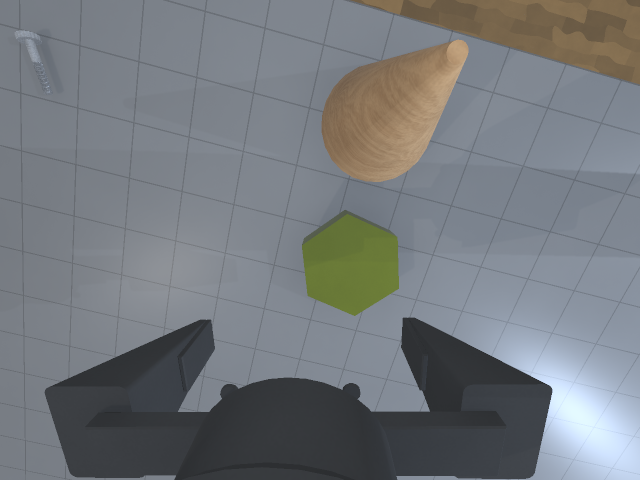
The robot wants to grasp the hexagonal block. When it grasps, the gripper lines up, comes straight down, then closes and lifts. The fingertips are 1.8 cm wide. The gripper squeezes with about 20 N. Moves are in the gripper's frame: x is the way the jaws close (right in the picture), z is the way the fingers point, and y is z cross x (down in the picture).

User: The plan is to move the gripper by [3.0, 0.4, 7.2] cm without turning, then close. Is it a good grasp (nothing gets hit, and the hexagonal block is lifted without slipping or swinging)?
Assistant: Yes

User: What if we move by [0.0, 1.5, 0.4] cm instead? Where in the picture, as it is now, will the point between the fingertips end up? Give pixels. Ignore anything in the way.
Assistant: [308, 352]

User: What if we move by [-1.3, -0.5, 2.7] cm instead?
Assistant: [288, 300]

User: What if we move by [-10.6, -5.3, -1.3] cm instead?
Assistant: [54, 243]

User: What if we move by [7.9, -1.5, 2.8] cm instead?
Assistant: [442, 282]

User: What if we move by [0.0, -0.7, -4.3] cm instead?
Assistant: [298, 386]

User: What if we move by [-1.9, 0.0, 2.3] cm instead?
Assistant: [277, 311]

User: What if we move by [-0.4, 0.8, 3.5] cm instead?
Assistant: [305, 312]
